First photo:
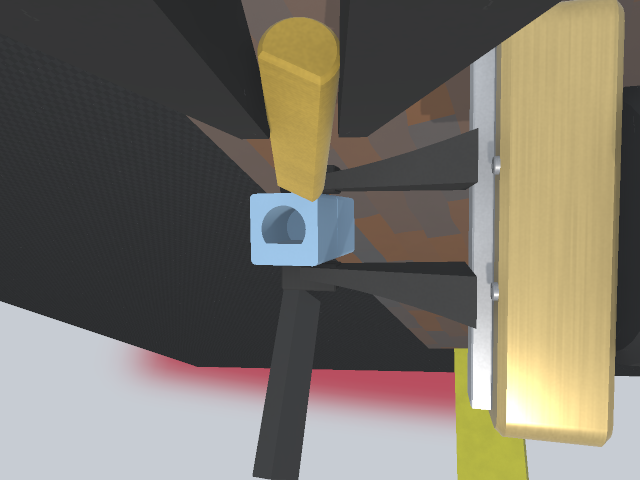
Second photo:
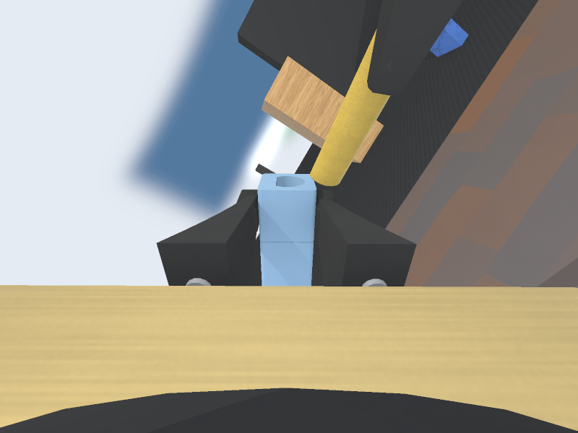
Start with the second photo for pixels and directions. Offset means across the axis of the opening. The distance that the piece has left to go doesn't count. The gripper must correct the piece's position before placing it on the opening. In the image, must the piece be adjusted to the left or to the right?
To the left

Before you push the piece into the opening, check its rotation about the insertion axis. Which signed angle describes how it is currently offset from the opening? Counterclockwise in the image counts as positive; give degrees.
-24°

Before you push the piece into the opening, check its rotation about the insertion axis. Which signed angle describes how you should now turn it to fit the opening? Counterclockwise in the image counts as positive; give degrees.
+24°

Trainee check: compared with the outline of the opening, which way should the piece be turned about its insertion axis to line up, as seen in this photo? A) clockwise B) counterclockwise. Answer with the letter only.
B

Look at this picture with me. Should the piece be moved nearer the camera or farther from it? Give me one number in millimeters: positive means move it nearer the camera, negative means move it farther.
-7 mm

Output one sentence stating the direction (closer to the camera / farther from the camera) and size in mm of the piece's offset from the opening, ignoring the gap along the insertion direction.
The piece is 7 mm closer to the camera.

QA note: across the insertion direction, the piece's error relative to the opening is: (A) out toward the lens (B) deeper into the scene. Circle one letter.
A

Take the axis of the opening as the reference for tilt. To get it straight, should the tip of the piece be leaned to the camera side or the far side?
Lean it 19° to the camera side.

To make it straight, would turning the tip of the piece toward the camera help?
Yes

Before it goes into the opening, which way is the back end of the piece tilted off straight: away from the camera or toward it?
The back end is tilted 19° toward the camera.

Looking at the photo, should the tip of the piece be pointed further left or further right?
It should be pointed further right.
